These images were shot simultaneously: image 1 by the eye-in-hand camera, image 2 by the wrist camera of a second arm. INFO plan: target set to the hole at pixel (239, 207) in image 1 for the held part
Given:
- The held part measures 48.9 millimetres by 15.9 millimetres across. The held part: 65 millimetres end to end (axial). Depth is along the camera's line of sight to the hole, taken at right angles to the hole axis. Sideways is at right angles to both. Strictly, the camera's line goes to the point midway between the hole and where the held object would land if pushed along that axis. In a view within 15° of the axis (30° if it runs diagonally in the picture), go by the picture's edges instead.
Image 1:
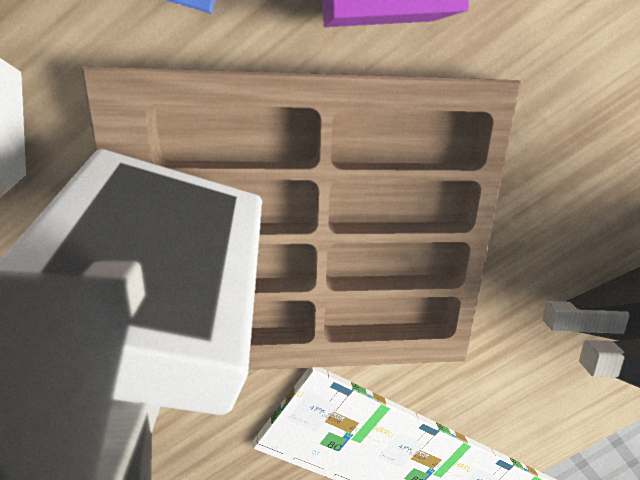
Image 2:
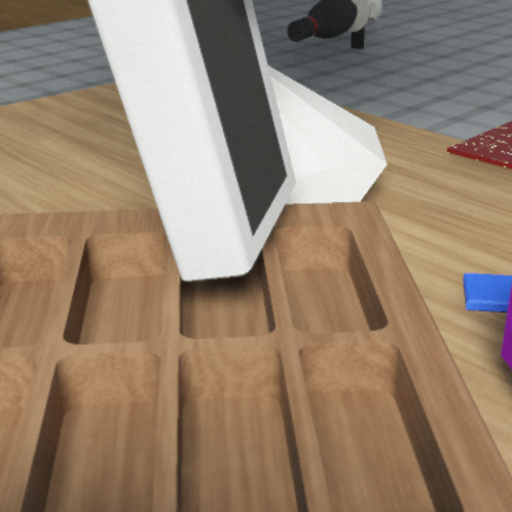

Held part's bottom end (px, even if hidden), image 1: (179, 194)
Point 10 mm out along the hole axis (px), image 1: (236, 218)
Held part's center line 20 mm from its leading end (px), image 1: (164, 231)
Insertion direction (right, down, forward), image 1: [-0.10, -0.38, 0.92]
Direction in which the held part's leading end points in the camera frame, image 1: [-0.07, -0.58, 0.81]
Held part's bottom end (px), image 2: (243, 228)
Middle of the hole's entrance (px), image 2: (223, 277)
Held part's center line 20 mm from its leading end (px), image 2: (220, 147)
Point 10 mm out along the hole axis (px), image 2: (221, 234)
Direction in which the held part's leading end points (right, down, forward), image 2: [0.24, 0.83, 0.50]
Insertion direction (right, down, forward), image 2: [0.00, 0.86, 0.52]
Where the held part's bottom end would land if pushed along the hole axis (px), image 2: (244, 242)
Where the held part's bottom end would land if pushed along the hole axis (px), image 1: (181, 191)
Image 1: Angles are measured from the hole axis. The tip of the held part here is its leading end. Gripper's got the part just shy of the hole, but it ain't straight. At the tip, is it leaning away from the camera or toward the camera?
Toward
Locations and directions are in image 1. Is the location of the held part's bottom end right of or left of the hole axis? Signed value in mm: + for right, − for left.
-18.2
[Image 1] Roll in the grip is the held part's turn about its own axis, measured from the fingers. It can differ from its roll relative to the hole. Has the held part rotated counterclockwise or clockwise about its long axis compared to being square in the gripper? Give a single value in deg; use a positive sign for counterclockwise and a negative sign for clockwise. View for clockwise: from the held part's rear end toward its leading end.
-19
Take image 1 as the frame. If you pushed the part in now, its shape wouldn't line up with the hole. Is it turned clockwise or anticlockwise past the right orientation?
It's turned clockwise past it.
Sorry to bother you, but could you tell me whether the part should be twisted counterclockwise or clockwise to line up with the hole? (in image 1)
Counterclockwise
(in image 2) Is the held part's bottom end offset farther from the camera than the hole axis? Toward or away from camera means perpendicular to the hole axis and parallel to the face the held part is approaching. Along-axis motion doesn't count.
Yes
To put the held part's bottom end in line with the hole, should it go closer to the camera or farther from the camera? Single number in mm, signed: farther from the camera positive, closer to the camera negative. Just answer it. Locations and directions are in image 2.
-17.9
